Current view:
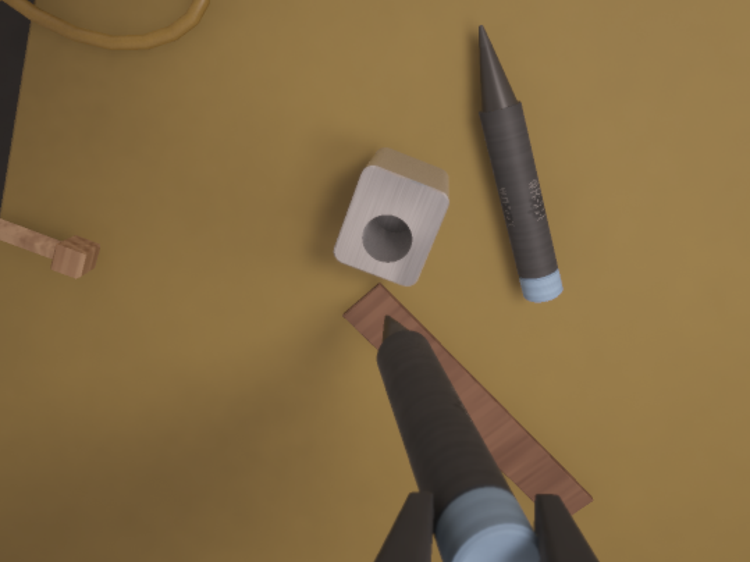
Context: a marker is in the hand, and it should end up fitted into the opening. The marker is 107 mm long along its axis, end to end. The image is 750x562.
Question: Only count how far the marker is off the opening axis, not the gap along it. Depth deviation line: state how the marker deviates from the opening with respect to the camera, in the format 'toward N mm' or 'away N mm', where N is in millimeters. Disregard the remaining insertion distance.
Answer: away 24.1 mm
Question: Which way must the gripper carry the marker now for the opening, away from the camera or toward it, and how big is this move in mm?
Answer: Toward the camera, 24.1 mm.
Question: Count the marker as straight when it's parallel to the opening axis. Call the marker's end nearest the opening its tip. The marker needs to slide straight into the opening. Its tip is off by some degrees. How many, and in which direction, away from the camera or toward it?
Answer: 7 degrees, away from the camera.
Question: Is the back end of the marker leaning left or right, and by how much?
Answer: Right, 14°
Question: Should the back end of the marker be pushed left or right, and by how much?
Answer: Left, 14°
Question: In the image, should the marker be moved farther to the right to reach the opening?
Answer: No
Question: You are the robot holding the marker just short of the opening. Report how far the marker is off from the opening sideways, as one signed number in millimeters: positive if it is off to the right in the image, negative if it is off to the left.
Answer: +6.8 mm
